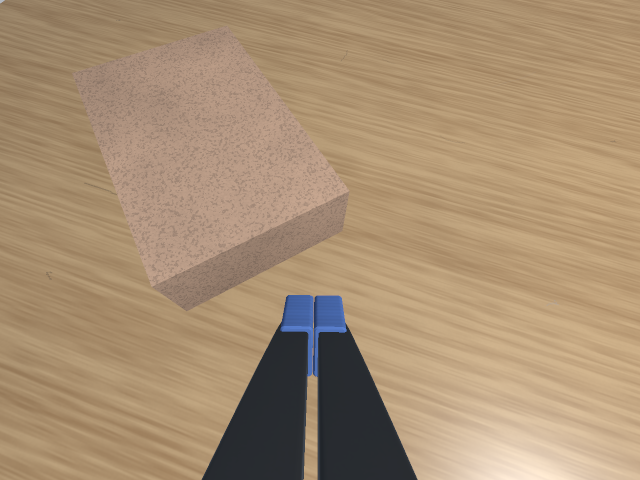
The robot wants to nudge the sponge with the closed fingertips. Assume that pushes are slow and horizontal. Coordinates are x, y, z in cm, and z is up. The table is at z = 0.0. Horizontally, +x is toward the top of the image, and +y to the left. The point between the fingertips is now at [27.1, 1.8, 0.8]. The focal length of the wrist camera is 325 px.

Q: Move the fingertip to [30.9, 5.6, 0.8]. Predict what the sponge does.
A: It slides, and turns clockwise by about 15° (seen from above).

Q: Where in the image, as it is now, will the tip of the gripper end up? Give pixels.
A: [215, 215]

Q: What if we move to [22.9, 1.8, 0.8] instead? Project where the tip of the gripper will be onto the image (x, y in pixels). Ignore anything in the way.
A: [312, 471]

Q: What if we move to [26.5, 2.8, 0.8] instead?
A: [284, 336]

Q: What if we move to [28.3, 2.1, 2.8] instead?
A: [303, 258]
